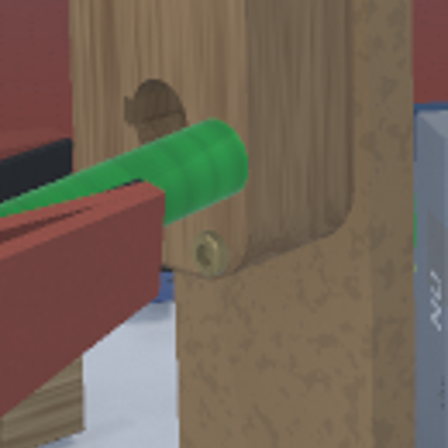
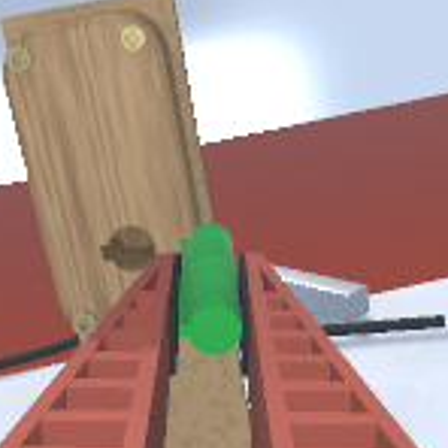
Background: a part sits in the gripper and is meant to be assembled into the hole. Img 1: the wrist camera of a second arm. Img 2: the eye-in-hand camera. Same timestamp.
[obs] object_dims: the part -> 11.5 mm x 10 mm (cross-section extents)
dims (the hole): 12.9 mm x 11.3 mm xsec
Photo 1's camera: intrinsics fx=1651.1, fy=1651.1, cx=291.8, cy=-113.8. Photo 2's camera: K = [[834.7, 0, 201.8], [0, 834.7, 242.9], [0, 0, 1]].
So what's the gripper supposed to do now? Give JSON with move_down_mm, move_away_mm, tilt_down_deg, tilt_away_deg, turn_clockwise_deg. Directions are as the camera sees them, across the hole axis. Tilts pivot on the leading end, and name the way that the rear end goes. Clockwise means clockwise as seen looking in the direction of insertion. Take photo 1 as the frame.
{"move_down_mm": -6.9, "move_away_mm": 17.3, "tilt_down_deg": -4, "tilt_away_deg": -1, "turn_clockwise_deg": -10}
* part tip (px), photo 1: (220, 156)
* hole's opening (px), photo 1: (159, 119)
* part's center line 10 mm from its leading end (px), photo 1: (162, 182)
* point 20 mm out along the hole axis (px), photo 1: (41, 154)
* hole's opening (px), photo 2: (131, 249)
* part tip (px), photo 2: (210, 244)
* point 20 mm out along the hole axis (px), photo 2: (122, 280)
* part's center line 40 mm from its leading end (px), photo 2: (215, 330)
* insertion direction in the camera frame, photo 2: [0.02, -0.33, 0.95]
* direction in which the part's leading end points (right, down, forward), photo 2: [-0.01, -0.39, 0.92]
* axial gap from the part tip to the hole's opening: 6.4 mm
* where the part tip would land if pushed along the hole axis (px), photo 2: (210, 235)
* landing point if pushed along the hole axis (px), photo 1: (256, 145)
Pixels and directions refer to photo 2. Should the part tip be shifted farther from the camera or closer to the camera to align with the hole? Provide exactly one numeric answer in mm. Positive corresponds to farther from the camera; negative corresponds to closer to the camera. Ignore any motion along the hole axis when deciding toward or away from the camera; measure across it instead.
6.5
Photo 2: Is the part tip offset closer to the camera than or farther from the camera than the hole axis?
closer
